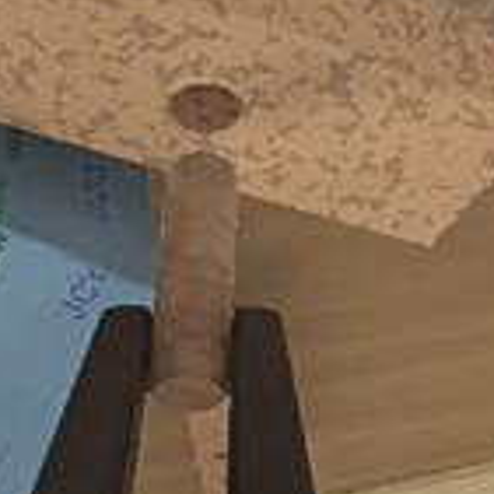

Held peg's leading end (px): [202, 170]
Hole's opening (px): [205, 113]
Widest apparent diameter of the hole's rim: 73 px
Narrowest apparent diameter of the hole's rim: 49 px
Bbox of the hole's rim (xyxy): [169, 87, 242, 137]
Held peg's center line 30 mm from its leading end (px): [188, 381]
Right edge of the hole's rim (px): [242, 115]
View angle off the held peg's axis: 51 deg
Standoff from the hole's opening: 10 mm
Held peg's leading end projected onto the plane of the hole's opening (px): [205, 114]

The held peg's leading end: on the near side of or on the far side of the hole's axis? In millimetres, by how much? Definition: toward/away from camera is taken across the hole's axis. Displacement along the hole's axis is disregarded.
0 mm
